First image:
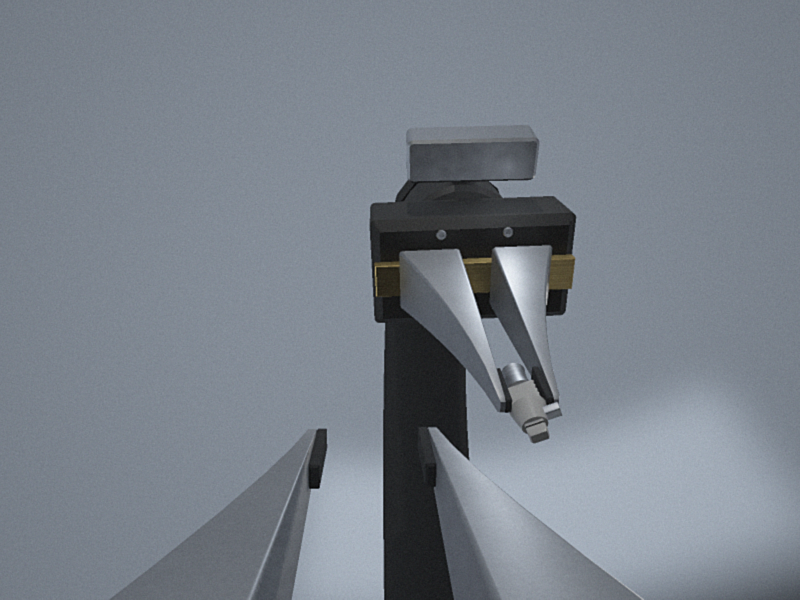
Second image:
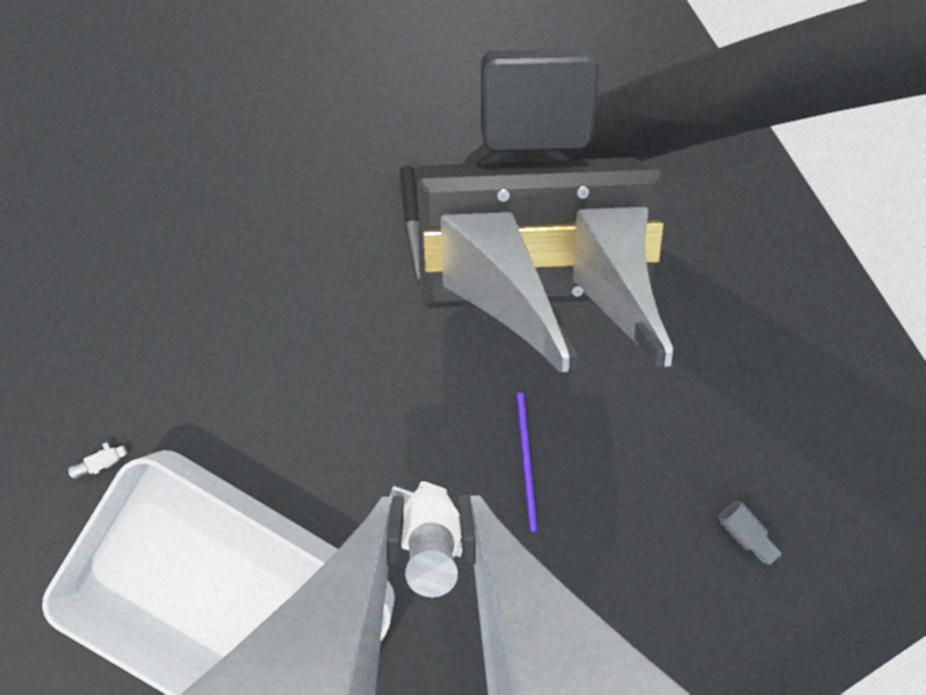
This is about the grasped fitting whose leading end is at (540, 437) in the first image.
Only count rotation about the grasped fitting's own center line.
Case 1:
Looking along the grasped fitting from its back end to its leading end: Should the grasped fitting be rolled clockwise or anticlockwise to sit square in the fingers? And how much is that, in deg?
Anticlockwise, 20°
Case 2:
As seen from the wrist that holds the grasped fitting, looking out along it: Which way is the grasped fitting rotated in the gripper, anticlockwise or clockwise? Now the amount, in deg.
Clockwise, 20°
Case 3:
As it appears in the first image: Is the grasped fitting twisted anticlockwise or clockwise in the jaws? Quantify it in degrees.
Anticlockwise, 20°
